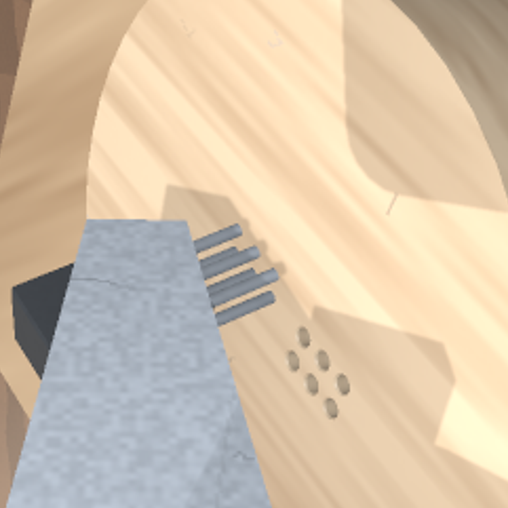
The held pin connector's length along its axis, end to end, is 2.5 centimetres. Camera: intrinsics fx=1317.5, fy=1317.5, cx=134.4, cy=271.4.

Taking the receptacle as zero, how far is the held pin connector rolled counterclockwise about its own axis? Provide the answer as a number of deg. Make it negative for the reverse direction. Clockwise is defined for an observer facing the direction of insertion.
-1
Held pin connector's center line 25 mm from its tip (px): [39, 353]
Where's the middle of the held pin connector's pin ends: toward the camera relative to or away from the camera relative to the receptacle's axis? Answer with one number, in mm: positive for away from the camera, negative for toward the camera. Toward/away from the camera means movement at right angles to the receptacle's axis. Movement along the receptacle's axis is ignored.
2.8
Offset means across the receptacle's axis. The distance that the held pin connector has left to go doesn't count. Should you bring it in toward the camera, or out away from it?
In toward the camera
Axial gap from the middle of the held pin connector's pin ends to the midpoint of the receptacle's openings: 2.3 mm
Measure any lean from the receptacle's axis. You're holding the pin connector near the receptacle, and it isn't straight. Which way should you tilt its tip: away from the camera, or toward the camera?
away
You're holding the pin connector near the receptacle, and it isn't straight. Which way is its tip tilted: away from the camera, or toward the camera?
toward
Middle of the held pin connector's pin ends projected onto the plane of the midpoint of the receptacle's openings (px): [272, 259]
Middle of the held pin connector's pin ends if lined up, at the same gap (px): [298, 377]
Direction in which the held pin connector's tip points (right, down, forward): [0.87, -0.35, 0.33]
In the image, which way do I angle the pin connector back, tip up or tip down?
Tip down
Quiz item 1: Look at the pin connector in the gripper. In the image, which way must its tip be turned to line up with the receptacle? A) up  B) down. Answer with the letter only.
B
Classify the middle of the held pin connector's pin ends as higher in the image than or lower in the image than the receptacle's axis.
Higher
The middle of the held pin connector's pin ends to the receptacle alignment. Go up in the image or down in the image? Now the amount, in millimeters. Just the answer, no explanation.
Down, 12.4 mm
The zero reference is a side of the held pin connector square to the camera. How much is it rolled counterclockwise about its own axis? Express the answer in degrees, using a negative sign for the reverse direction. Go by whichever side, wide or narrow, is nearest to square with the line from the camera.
35
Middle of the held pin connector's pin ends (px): [255, 262]
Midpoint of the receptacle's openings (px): [316, 372]
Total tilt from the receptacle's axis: 15 deg
